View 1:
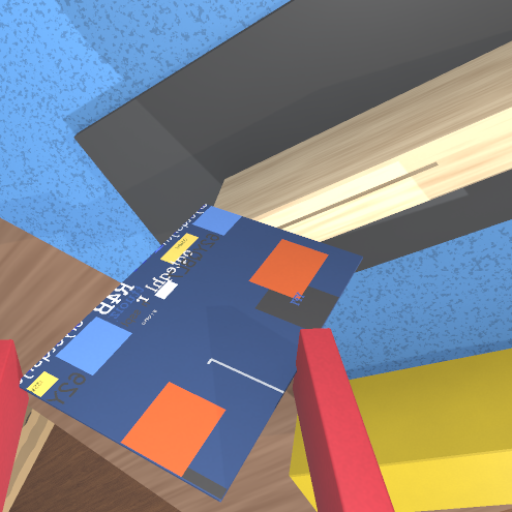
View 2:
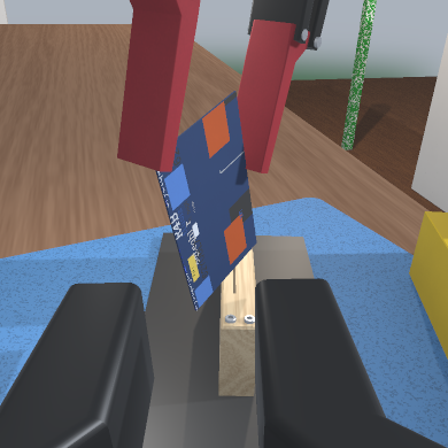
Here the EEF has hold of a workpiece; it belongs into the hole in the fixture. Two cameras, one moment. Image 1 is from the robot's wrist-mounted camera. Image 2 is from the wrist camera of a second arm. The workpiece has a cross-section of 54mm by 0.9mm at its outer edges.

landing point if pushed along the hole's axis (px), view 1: [282, 215]
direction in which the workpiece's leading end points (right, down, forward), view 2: [0.15, 0.70, 0.70]
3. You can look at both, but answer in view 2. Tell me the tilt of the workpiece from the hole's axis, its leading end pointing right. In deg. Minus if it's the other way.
10
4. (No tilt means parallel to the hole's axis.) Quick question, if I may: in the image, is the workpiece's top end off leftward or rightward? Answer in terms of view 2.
It is off 10° leftward.
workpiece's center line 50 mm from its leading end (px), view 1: [197, 329]
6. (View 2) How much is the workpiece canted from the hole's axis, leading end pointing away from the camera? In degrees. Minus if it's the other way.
14
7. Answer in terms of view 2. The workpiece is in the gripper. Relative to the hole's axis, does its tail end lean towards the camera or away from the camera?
towards
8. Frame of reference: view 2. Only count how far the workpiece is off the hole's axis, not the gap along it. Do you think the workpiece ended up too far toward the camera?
Yes
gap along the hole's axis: 7.8 mm
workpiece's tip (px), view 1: [279, 229]
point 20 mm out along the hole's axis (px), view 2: [235, 233]
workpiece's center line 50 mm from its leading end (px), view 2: [211, 195]
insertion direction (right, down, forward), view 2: [-0.02, 0.85, 0.53]
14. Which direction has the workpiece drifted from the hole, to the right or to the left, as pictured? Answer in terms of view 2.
It has drifted to the left.
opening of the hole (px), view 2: [234, 266]
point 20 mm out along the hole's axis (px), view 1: [347, 237]
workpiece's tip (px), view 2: [227, 275]
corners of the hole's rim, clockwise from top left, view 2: [232, 243], [234, 243], [235, 292], [233, 292]
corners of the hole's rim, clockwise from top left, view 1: [277, 226], [432, 163], [434, 166], [279, 229]
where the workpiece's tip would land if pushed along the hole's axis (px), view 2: [227, 288]
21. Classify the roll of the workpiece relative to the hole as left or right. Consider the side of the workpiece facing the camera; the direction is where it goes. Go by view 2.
left
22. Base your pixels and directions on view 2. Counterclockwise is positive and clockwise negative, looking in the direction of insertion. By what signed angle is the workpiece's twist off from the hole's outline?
-36°
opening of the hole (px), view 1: [350, 198]
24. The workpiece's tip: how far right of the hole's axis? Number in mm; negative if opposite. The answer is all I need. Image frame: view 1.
-20.1
